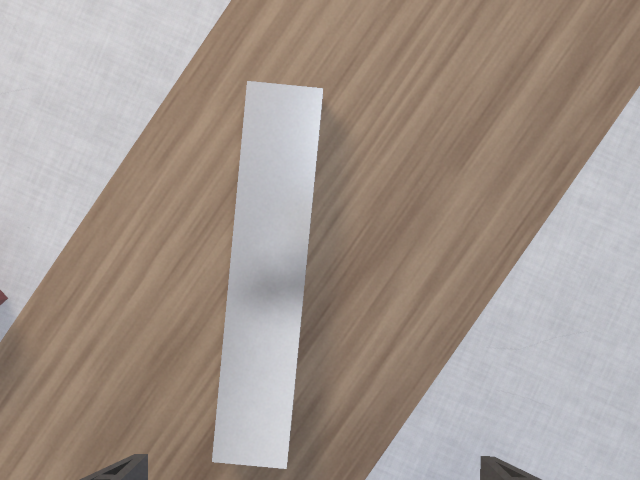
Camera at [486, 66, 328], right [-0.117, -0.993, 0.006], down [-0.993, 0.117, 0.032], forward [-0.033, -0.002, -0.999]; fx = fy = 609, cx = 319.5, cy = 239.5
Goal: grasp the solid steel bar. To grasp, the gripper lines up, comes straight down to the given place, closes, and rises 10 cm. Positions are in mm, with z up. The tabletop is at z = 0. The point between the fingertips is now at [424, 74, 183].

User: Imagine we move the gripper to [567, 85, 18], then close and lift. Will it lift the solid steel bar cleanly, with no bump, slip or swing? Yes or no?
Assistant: No

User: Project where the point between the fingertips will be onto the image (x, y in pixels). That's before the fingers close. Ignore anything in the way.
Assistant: [261, 65]

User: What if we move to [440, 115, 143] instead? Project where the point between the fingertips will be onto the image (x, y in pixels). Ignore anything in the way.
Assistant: [174, 388]

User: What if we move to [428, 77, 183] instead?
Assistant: [298, 464]
